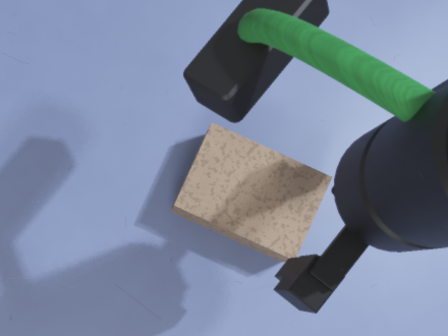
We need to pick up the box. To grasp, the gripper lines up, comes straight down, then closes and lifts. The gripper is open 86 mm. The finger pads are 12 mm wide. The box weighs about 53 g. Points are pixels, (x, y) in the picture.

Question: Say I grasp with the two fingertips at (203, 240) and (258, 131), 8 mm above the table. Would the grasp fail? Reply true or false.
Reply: false
